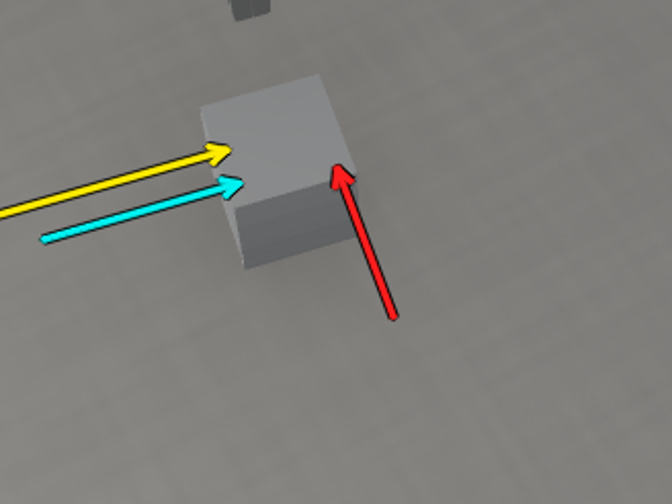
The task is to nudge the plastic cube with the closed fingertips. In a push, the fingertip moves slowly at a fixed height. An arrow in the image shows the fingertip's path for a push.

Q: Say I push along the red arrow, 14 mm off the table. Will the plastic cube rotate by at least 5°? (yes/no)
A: yes
